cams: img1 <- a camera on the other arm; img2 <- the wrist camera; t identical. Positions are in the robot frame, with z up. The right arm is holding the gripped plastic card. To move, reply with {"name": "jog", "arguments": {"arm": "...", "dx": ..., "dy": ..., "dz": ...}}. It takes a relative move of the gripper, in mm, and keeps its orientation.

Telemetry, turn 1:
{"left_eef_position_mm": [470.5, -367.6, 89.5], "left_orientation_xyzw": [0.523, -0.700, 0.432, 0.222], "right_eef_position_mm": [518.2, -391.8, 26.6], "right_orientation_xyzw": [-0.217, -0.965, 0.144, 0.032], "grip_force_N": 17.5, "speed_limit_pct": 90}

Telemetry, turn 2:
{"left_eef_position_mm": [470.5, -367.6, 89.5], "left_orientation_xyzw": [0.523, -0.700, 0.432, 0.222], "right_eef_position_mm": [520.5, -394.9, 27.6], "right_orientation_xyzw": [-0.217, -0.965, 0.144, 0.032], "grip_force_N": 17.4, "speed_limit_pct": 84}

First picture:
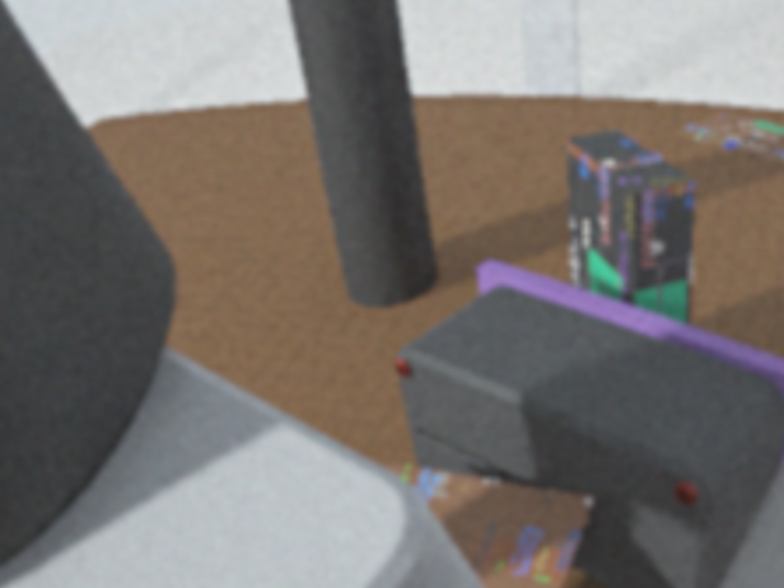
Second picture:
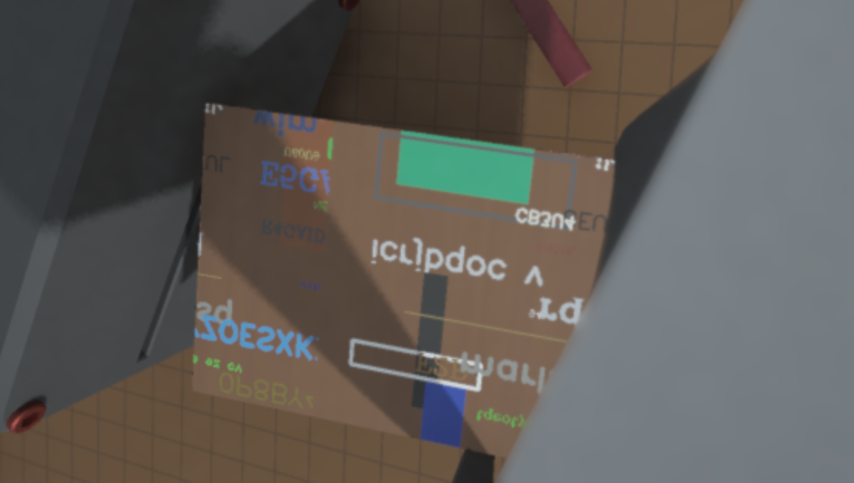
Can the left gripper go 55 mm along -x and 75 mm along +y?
{"name": "jog", "arguments": {"arm": "left", "dx": -55.0, "dy": 75.0, "dz": 0.0}}
